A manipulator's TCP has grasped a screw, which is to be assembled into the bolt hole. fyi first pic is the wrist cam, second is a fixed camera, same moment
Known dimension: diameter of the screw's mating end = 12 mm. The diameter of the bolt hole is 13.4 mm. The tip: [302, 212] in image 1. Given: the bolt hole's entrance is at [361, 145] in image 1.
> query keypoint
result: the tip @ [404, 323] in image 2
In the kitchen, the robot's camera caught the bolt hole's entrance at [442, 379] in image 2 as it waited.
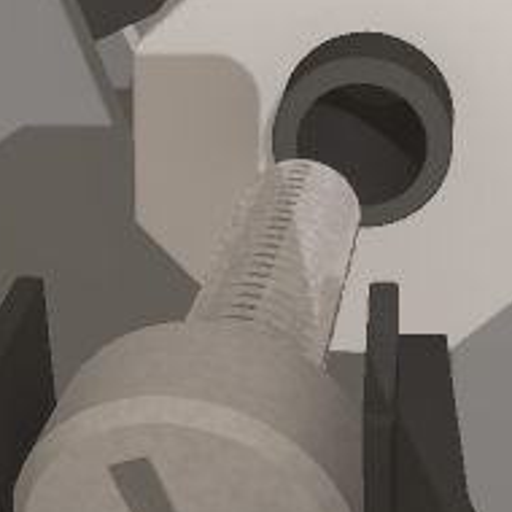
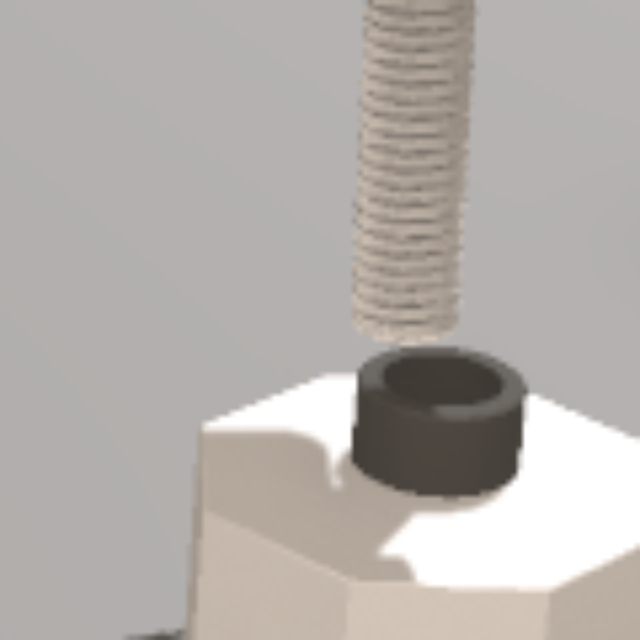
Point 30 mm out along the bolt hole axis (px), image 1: [338, 271]
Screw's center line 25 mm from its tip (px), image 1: [261, 328]
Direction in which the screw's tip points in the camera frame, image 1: [0.07, -0.26, 0.96]
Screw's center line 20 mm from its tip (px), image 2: [413, 149]
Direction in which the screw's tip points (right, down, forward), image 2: [-0.06, 0.93, 0.37]
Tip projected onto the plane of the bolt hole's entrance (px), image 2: [398, 394]
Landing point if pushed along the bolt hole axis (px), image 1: [310, 181]

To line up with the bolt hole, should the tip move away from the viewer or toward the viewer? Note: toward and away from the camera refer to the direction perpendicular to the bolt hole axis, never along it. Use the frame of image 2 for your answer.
Away

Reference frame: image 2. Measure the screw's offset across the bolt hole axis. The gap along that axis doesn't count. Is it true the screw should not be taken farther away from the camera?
No

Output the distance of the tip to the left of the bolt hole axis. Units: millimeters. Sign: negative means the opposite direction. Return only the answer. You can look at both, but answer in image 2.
4.6

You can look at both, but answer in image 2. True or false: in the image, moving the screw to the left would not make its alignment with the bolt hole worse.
False
